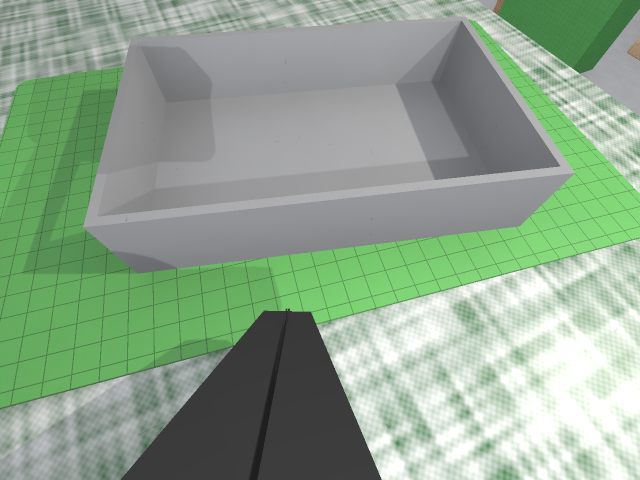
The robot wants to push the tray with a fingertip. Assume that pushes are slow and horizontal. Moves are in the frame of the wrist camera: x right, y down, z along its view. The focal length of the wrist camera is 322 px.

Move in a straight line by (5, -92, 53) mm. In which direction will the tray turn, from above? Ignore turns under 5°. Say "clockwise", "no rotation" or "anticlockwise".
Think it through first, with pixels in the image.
The push goes from (288, 324) to (307, 115).
In the image, it goes mostly up.
The center of mass is at (320, 140). Projected to the push's height, it's at (321, 118).
The push's line passes left of the center of mass.
Pushing up, left of the center of mass, turns it clockwise.
Answer: clockwise

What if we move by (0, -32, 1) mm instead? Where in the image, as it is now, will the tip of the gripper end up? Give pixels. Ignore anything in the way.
(288, 232)
